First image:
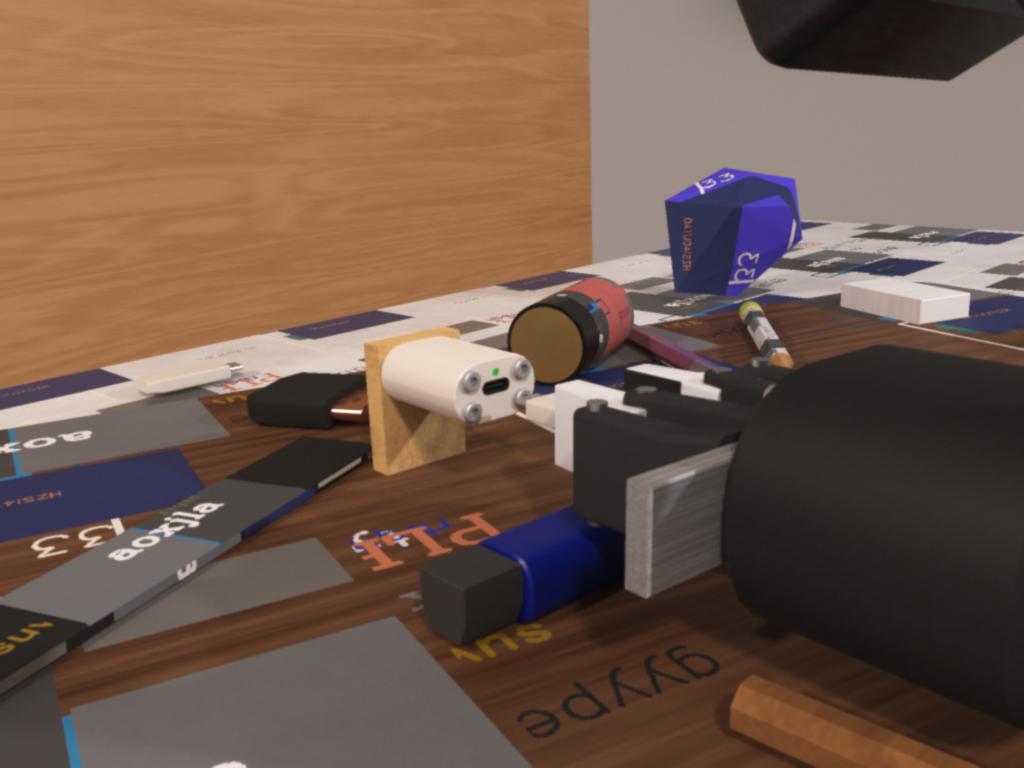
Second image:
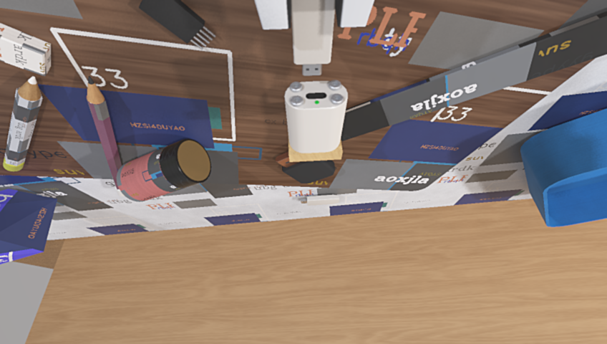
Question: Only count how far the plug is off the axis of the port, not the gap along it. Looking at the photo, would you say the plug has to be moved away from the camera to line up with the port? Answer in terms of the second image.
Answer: No
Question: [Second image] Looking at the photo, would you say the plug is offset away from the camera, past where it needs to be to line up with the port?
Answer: Yes
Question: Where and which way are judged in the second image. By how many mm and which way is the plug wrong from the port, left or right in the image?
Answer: 2 mm left
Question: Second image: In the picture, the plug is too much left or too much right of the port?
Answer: Too much left
